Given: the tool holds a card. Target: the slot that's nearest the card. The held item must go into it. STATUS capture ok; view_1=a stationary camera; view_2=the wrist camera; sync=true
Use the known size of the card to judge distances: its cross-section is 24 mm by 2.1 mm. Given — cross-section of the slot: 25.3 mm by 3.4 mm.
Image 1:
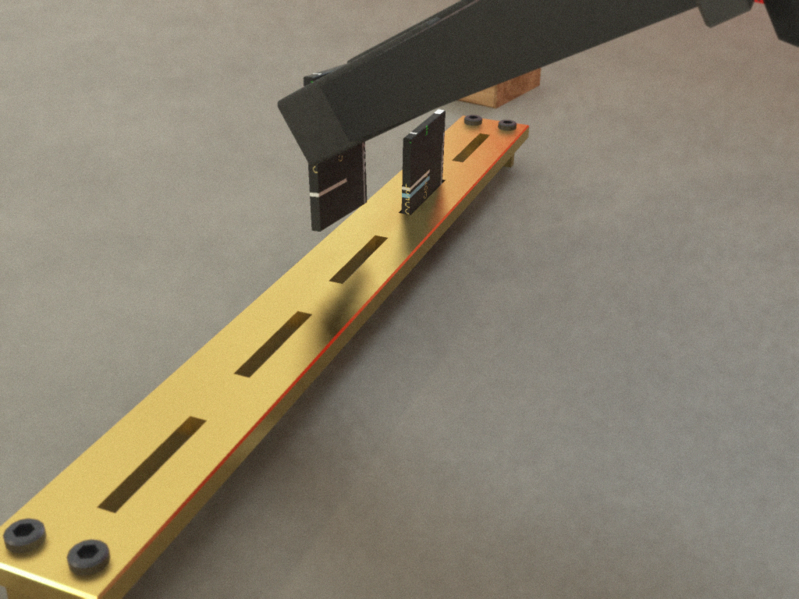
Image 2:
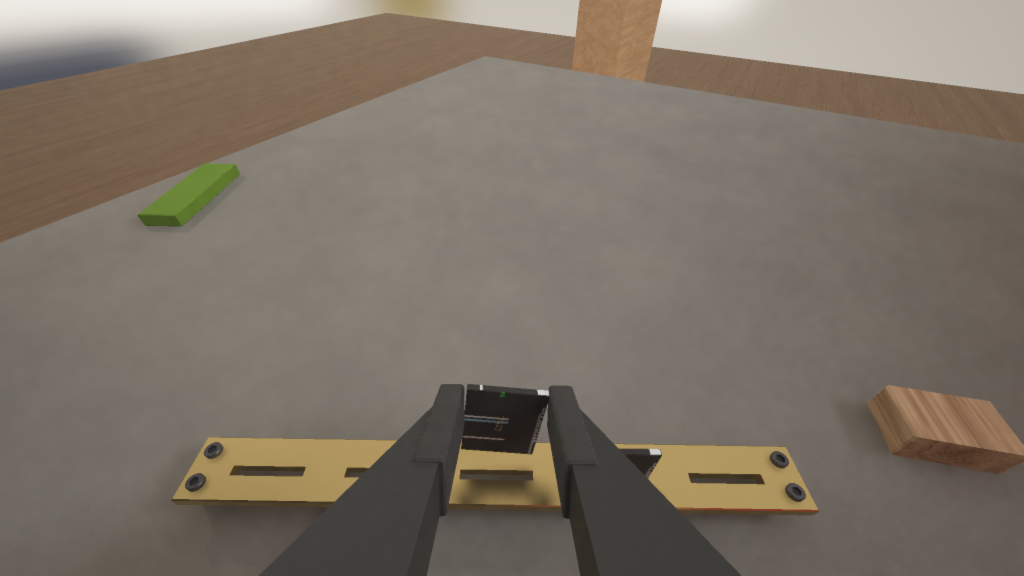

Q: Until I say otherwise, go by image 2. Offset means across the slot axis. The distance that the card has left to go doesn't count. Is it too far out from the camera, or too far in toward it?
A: Too far out from the camera, 4.6 mm.
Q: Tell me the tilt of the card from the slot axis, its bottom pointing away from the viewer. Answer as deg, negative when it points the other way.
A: -5
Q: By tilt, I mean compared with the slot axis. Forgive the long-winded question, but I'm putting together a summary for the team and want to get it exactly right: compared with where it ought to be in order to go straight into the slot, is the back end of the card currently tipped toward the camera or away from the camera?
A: Away
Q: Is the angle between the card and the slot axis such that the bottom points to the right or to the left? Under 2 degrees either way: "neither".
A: left
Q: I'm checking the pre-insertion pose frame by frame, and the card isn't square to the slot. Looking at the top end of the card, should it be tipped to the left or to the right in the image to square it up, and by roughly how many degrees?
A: To the left, about 7°
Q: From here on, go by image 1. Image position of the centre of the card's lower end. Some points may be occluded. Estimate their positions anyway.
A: (340, 216)
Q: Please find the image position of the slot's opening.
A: (359, 258)
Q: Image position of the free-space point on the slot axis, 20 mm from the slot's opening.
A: (359, 174)
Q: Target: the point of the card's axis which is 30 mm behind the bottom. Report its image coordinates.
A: (334, 78)
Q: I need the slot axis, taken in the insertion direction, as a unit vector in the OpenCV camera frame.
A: [-0.02, 0.88, 0.48]
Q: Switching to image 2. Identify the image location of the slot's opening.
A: (496, 474)
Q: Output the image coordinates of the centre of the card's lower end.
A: (496, 449)
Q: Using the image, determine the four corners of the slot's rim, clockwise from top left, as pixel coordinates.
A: (460, 469), (532, 470), (533, 480), (459, 479)
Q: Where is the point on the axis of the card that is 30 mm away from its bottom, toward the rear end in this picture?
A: (507, 394)
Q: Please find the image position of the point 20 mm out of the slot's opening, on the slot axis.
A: (495, 448)
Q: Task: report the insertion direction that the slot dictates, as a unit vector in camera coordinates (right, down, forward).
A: [-0.01, 0.73, 0.68]
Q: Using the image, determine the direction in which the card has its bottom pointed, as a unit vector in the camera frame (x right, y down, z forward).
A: [-0.12, 0.78, 0.61]
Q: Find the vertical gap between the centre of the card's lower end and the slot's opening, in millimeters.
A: 9.3 mm
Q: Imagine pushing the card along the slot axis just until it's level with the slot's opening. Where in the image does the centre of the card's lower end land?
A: (497, 461)
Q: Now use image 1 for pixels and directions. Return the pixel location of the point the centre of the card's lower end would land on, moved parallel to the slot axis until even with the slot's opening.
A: (341, 254)
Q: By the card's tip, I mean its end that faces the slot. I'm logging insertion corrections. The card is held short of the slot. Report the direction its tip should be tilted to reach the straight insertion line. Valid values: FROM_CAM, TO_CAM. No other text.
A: FROM_CAM
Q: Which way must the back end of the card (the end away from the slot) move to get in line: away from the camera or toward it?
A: Toward it
